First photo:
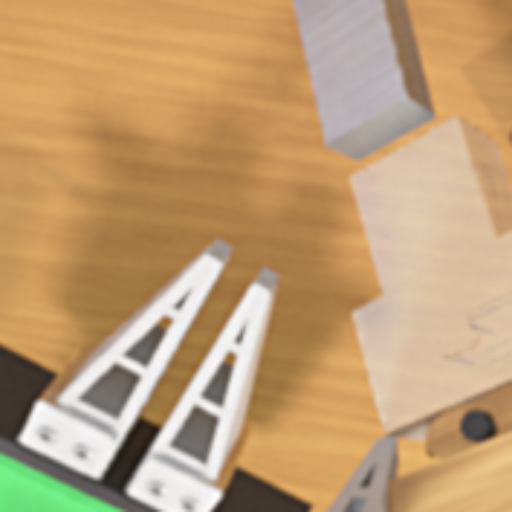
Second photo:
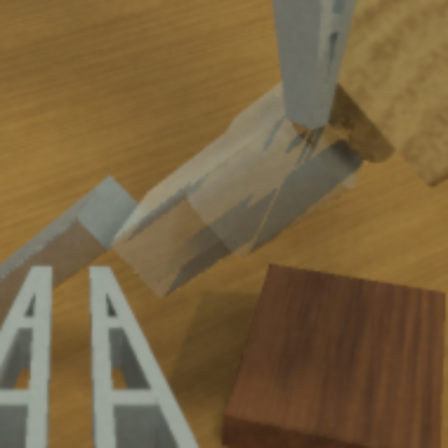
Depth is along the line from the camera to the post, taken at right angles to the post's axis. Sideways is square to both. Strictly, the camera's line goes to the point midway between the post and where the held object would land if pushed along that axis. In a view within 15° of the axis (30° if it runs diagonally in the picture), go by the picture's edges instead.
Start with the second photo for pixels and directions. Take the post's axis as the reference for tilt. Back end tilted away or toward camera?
away
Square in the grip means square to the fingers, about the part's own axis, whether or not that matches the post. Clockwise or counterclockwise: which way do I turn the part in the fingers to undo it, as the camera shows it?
clockwise
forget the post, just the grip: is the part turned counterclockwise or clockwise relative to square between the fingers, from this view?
counterclockwise
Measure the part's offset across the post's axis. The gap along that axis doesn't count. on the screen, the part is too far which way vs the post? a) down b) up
a
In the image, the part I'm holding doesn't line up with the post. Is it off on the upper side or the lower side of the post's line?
lower
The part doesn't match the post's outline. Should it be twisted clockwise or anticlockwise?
anticlockwise
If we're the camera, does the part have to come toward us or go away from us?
toward us
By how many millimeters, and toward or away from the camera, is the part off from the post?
3.3 mm away from the camera.
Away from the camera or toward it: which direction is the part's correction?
Toward the camera.
